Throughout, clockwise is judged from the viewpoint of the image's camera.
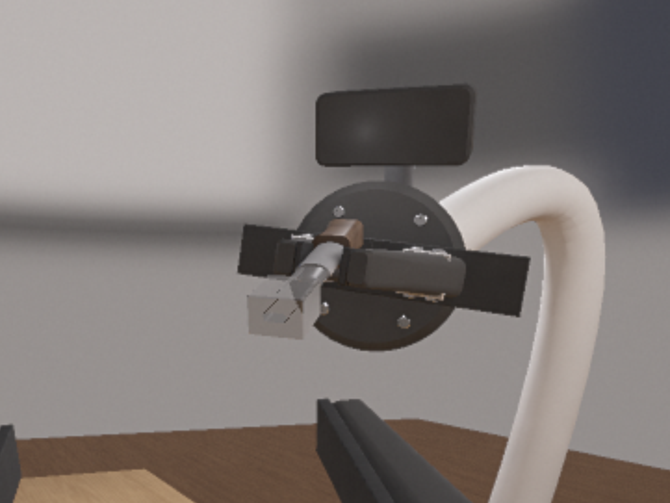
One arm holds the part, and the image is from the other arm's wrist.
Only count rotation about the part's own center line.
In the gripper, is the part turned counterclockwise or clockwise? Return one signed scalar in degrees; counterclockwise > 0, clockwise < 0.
5
